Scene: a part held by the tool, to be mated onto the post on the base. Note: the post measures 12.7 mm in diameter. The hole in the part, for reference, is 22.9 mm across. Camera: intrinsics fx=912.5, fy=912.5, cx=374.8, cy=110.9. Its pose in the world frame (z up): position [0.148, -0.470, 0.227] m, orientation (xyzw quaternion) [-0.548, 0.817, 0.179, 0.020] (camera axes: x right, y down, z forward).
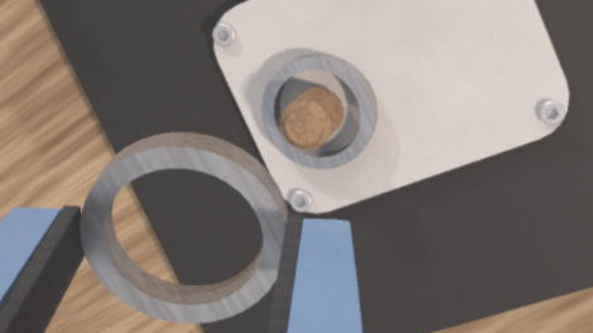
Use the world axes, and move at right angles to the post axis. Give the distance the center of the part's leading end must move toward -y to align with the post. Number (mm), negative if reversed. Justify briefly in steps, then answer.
Move to the right ≈ -9.5 mm, along [-0.41, -0.91, 0.00]
Move toward the bottom of the picture ≈ 11.3 mm, along [-0.91, 0.41, 0.00]
y: -9.5 × -0.91 + 11.3 × 0.41 = 13.3 mm
Answer: -13.3

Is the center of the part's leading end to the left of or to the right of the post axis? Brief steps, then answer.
Leading end at (189, 221), post at (302, 127)
Gap along the axis ≈ 84.0 mm
Pushed straight on, it lands at (340, 84)
Its miss has a component of 38.4 px to the right
Scale that way ≈ 4.05 px/mm
Offset = 38.4 / 4.05 = 9.5 mm
Answer: Right

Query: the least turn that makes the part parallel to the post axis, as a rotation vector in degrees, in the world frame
[-9, 13, 0]

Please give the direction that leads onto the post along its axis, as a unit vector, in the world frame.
[0.00, 0.00, -1.00]

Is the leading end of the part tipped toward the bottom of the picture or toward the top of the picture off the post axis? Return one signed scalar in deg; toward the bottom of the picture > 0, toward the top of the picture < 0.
-8

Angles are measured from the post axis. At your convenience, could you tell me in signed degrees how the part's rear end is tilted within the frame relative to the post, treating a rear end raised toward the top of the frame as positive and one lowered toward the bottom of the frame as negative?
-8°

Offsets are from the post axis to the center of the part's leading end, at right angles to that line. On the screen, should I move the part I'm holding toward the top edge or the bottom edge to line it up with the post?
bottom

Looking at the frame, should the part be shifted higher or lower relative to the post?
Lower

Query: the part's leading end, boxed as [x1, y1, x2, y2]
[90, 131, 289, 303]

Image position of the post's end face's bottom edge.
(303, 144)

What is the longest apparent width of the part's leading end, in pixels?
201

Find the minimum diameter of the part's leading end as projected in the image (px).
169

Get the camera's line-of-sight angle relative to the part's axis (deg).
32

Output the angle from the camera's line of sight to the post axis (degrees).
25

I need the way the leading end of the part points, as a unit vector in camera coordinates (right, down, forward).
[0.00, -0.40, 0.92]

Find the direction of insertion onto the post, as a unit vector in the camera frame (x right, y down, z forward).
[0.23, -0.27, 0.94]

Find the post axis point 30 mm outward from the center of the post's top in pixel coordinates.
(259, 168)

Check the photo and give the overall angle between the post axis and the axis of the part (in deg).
15
